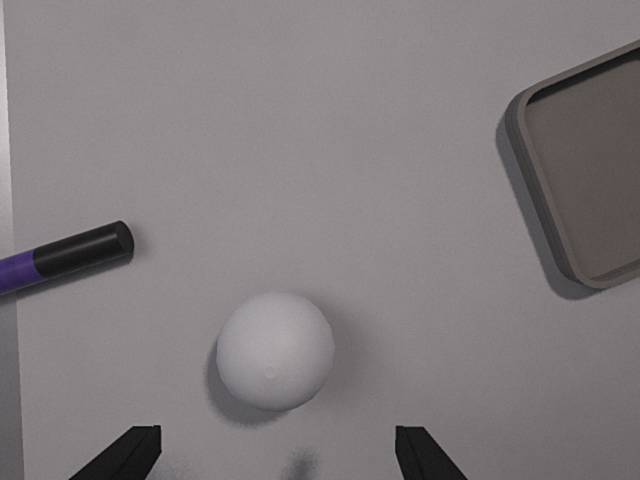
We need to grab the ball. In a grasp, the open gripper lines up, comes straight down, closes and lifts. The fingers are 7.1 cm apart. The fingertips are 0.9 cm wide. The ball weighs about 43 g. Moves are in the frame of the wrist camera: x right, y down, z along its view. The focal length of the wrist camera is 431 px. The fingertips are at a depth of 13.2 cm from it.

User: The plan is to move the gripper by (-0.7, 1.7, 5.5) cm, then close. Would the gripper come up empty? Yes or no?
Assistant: Yes
